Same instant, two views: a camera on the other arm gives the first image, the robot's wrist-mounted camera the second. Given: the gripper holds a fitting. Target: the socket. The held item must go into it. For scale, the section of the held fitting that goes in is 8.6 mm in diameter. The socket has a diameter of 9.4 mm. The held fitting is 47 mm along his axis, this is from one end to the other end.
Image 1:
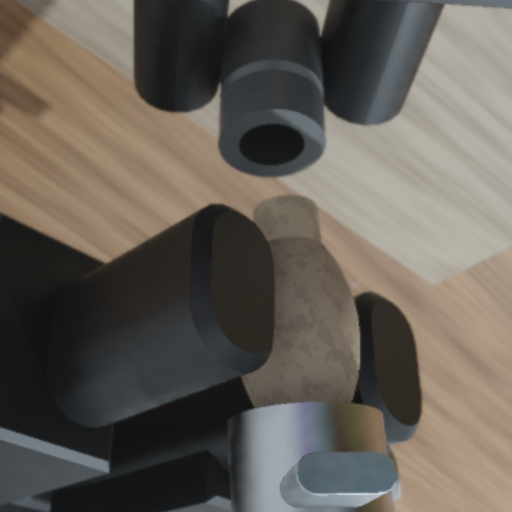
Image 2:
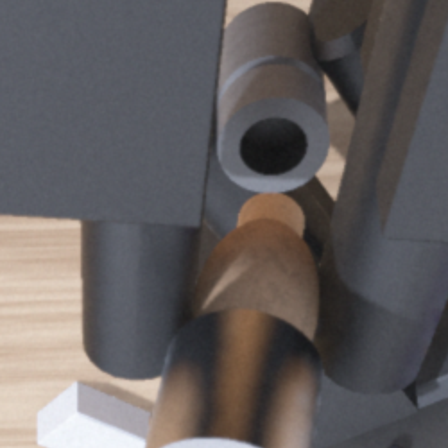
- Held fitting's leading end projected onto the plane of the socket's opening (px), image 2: (269, 160)
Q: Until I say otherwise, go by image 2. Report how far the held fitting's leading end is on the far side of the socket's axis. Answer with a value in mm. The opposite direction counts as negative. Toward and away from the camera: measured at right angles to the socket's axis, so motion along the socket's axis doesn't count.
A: 2.0
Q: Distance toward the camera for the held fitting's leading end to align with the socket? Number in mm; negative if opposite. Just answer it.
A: 2.0
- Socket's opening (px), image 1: (271, 145)
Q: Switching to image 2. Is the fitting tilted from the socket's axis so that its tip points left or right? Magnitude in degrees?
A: Right, 8 degrees
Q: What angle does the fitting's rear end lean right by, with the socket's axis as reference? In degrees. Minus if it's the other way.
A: -8
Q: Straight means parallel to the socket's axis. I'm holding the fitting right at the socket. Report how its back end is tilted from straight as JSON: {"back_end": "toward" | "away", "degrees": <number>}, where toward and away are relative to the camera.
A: {"back_end": "toward", "degrees": 4}
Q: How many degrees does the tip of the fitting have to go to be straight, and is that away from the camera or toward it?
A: 4°, toward the camera
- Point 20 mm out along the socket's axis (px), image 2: (277, 249)
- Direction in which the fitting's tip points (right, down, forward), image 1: [-0.02, -0.91, 0.42]
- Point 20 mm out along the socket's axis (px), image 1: (273, 266)
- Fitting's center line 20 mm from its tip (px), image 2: (252, 322)
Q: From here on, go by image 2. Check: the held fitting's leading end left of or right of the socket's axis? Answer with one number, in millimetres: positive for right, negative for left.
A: -0.6
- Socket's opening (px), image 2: (273, 147)
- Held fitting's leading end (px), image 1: (285, 209)
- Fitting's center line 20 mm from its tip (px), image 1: (298, 355)
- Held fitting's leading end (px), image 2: (271, 218)
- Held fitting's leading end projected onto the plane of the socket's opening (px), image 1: (283, 139)
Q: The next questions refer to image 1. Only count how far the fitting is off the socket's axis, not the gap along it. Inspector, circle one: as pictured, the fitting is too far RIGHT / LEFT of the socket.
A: Right
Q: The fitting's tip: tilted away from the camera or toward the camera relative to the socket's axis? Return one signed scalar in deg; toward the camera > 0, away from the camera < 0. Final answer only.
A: 8
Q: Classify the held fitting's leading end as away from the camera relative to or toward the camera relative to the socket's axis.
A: Toward
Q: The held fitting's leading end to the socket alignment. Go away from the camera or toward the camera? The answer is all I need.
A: Away
